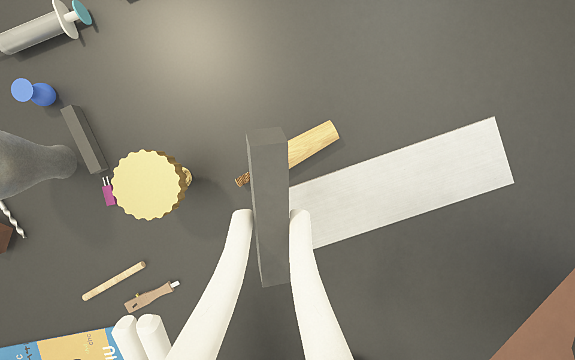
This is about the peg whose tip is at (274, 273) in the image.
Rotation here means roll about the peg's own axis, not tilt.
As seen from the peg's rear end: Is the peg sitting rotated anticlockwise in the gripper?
yes

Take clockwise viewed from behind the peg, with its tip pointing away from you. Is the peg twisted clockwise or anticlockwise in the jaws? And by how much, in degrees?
anticlockwise, 13°

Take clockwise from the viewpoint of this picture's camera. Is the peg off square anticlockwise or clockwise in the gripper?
anticlockwise
